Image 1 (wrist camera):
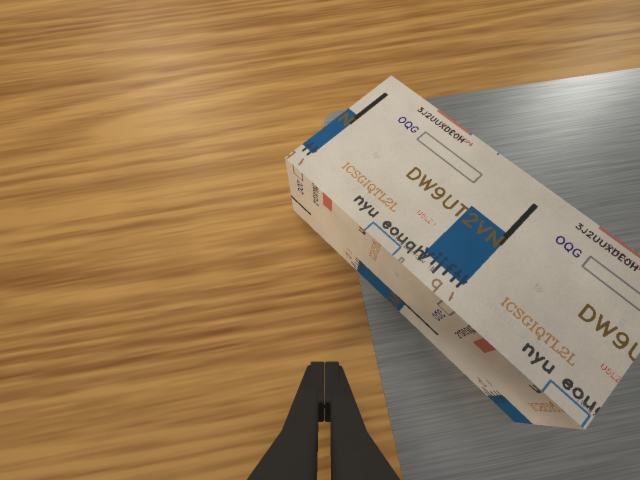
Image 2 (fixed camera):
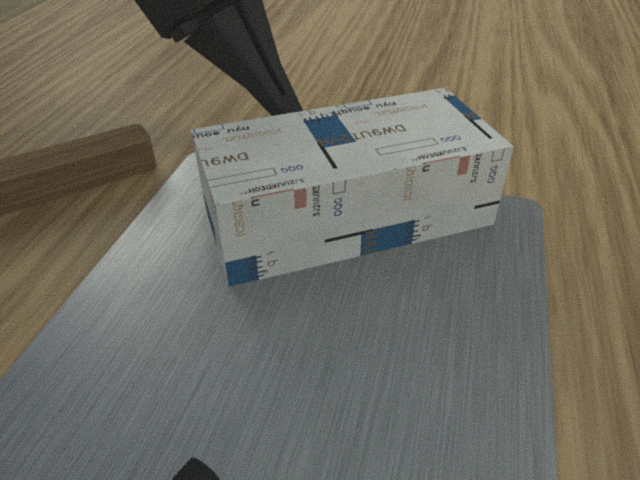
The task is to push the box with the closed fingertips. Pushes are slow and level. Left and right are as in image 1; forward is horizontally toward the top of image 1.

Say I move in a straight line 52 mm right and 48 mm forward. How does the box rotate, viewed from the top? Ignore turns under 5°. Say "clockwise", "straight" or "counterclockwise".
straight

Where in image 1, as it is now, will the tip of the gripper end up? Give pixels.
(423, 271)
